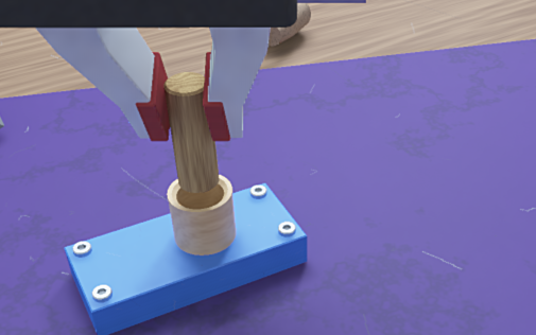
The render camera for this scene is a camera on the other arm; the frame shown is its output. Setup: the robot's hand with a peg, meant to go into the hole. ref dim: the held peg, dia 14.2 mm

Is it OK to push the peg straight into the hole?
Yes. It's lined up and straight, so slide it straight in.
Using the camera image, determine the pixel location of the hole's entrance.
(199, 191)
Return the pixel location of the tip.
(199, 181)
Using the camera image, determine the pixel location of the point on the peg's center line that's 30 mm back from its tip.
(189, 108)
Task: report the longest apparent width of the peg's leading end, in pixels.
37 px
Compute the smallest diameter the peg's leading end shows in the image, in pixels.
22 px
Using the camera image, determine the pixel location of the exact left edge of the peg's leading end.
(180, 183)
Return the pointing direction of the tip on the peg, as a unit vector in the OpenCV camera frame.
[0.00, 0.76, 0.65]
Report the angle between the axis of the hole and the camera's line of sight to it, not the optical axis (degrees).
52°
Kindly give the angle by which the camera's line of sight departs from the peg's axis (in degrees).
53°
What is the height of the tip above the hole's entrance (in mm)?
4.4 mm
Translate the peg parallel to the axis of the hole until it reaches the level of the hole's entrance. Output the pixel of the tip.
(200, 191)
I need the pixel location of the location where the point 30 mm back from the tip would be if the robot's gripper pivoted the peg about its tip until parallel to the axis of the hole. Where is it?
(189, 108)
